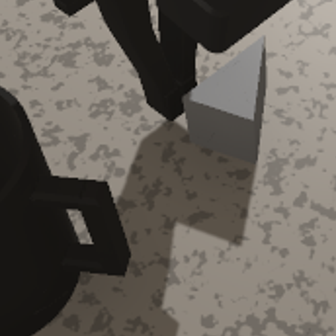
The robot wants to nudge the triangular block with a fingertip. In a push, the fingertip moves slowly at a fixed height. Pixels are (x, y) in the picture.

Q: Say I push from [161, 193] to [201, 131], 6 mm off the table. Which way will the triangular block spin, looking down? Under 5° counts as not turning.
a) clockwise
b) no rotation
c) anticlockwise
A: a
